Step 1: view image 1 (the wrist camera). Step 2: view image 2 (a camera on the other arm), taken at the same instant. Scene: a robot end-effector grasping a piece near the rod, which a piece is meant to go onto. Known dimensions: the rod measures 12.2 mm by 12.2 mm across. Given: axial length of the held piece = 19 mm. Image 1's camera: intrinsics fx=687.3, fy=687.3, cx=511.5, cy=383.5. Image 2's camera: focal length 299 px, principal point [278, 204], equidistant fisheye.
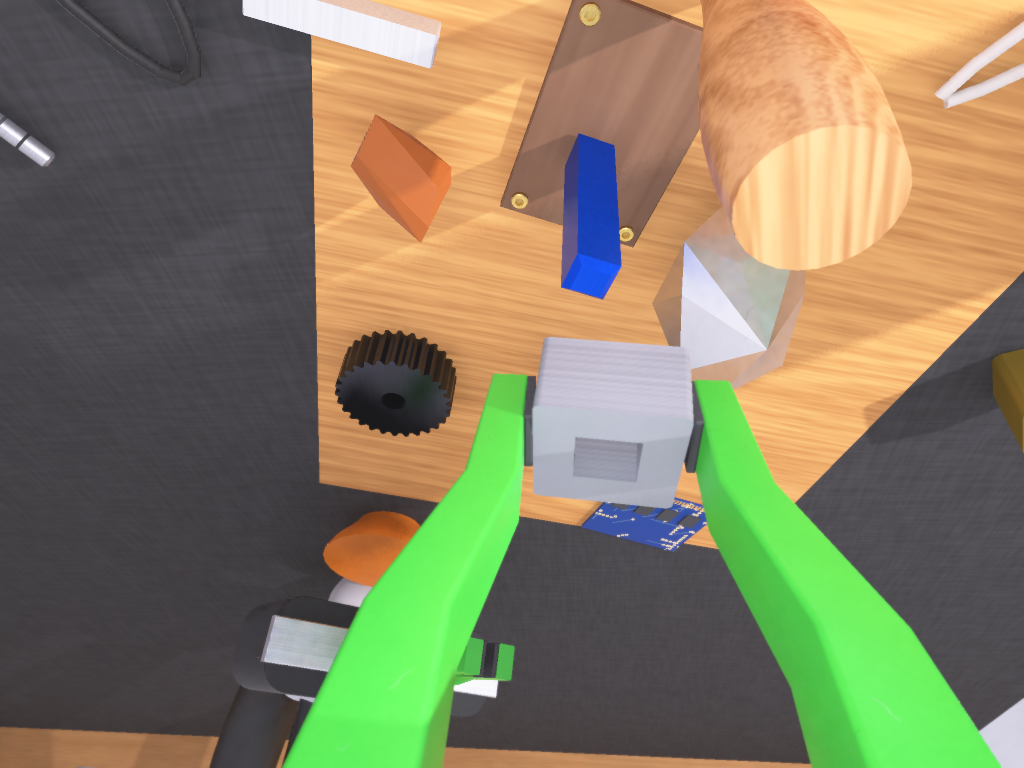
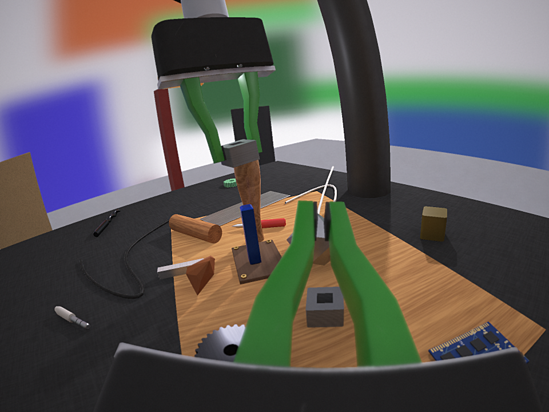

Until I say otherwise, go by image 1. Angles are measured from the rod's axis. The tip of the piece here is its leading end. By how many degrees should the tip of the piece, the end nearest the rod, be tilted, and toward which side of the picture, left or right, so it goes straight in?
4° to the left

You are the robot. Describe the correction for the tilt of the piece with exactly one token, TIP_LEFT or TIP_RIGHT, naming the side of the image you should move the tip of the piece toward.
TIP_LEFT

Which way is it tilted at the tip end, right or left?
right

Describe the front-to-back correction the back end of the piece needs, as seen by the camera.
Leaning away from the camera

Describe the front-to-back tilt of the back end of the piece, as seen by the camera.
Leaning toward the camera

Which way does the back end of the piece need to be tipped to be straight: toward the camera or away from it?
The back end needs to be tipped away from the camera.

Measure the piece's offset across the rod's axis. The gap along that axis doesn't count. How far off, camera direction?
6 mm too close to the camera.

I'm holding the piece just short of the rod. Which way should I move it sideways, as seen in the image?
Left.

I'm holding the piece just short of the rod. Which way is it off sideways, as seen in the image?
Right.

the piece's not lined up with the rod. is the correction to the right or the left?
to the left

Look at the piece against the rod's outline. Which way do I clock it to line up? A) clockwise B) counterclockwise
A

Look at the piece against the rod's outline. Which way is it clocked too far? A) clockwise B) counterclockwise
B

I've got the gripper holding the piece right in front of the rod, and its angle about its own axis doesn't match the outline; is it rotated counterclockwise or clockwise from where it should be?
It's rotated 19° counterclockwise from where it should be.
